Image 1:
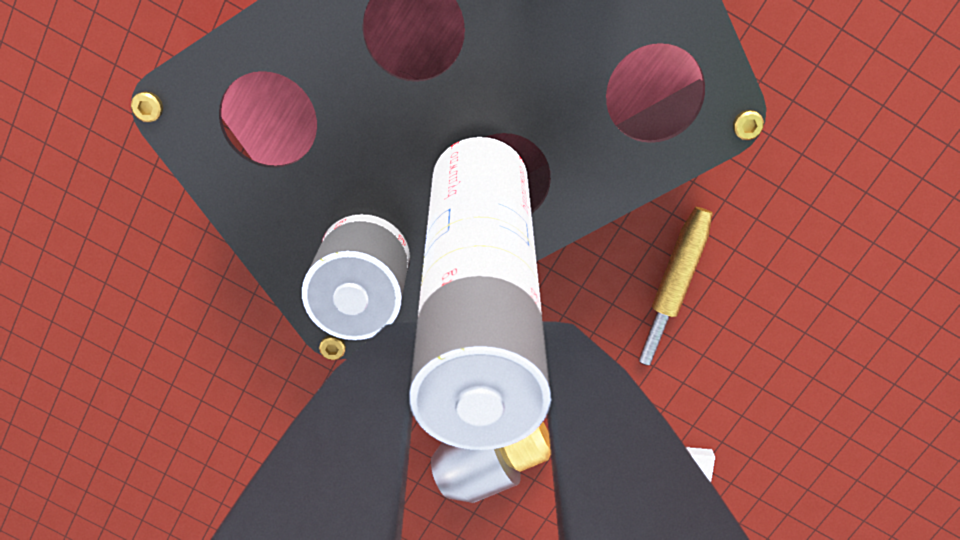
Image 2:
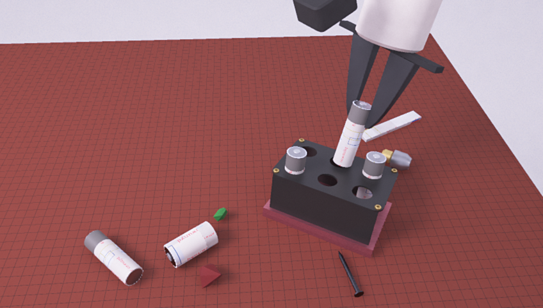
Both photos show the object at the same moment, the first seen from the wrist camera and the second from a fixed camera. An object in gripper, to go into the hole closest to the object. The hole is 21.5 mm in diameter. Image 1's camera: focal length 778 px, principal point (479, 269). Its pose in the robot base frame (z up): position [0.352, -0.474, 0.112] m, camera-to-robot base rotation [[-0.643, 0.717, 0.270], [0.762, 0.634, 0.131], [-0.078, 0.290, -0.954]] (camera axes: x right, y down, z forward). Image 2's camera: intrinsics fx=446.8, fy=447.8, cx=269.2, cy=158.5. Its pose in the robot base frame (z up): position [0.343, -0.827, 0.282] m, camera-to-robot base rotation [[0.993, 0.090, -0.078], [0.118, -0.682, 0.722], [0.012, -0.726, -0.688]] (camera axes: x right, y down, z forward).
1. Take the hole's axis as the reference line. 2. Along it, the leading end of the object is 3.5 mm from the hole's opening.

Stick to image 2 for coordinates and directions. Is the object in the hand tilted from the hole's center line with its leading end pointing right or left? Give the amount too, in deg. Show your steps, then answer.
Leading end at (342, 162)
50 mm back along its center line: (356, 122)
If it were straight, that would be at (350, 123)
The difference has a component of 5.7 px right
At about 0.97 px/mm, that's 5.7 / 0.97 = 5.9 mm
Its back end leans asin(5.9 / 50) = 7° that way, so its leading end points left
Answer: Left, 7°

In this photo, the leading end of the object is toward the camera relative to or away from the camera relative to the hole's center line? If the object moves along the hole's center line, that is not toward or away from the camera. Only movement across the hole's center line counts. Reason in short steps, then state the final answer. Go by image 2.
Image 2: leading end at (342, 162), hole at (339, 161)
Image 1: leading end at (479, 180), hole at (503, 179)
Let g be the gap along the axis, d the offset away from image 2's camera, and s the offset to the right in image 2
s ≈ 3.3 mm
In image 2 it looks 0.5 mm out along the axis: 0.83 g + 0.56 d = 0.5
In image 1 it looks -5.3 mm across the axis (right is positive): 0.6 d - 0.8 s = -5.3
Solving: g = 3.6 mm, d = -4.4 mm
Answer: Toward

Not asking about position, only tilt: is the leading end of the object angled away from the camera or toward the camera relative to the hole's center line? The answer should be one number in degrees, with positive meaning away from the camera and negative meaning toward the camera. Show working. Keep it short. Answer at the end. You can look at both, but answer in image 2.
Leading end at (342, 162)
50 mm back along its center line: (356, 122)
If it were straight, that would be at (350, 123)
The difference has a component of 3.0 px away from the camera
At about 0.47 px/mm, that's 3.0 / 0.47 = 6.4 mm
Its back end leans asin(6.4 / 50) = 7° that way, so its leading end points toward the camera
Answer: -7

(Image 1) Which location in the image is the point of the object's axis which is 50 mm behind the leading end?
(479, 319)

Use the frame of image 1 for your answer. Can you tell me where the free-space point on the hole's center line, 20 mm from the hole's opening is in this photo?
(506, 209)

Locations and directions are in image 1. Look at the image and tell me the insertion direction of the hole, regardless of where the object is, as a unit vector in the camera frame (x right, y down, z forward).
[0.00, -0.42, 0.91]

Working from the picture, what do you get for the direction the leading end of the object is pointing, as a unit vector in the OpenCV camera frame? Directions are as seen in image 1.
[0.00, -0.57, 0.82]

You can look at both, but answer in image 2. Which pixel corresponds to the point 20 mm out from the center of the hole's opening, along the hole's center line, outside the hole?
(342, 147)

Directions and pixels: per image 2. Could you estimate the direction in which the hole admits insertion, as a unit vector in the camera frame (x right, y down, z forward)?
[-0.08, 0.81, 0.58]

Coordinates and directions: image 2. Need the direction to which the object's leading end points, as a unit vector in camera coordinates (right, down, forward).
[-0.22, 0.85, 0.48]

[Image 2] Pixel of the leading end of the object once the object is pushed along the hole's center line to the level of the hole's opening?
(341, 164)

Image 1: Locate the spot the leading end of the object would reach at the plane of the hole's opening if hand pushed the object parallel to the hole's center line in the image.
(479, 175)

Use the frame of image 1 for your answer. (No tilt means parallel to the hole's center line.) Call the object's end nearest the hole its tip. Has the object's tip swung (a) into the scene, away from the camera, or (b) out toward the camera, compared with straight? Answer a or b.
b

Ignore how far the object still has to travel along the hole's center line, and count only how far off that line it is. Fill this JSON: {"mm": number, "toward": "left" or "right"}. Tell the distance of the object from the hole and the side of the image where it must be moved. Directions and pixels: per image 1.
{"mm": 5.3, "toward": "right"}

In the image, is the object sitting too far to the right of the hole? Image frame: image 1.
No
